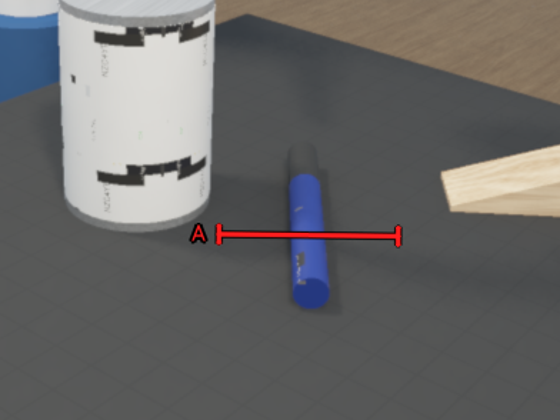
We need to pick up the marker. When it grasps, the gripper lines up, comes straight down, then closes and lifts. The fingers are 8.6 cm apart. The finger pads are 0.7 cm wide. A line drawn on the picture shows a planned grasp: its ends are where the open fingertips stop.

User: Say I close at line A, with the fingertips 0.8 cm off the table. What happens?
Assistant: It's held firmly, and lifts cleanly.
